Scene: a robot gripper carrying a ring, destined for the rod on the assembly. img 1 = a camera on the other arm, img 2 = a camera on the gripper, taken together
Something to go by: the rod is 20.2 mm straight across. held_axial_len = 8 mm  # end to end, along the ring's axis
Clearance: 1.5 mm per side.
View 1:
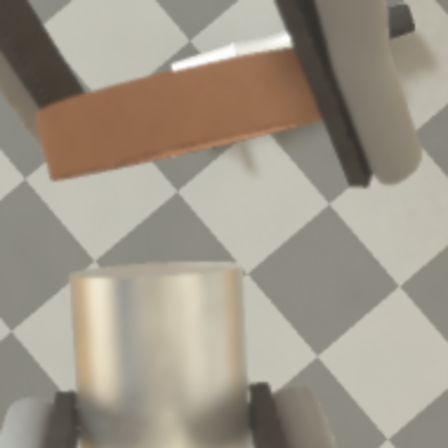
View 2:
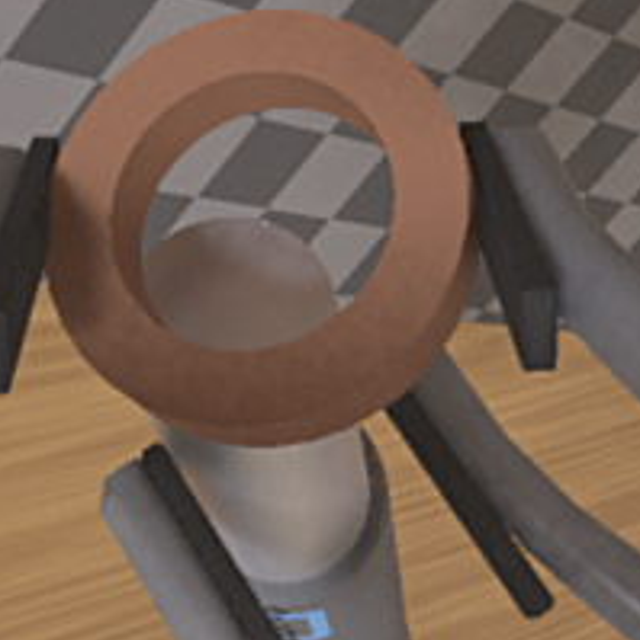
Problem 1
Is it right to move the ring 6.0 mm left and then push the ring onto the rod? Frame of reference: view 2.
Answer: No. Tilt the ring's tail end 10 deg right and 3 deg away from the camera, pivoting on its leading end. Then make that move, and push it straight on.
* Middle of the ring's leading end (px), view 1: (198, 147)
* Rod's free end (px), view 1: (156, 269)
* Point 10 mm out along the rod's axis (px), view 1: (151, 183)
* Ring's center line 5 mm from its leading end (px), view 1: (188, 104)
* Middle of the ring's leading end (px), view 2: (274, 236)
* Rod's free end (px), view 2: (225, 319)
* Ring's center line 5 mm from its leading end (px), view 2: (258, 216)
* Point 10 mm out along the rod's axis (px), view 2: (210, 274)
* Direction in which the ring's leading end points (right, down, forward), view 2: [0.22, 0.46, 0.86]
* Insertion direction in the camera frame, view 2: [0.07, 0.56, 0.83]
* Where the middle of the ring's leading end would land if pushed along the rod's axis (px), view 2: (289, 300)
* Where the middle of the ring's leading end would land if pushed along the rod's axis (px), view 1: (205, 267)
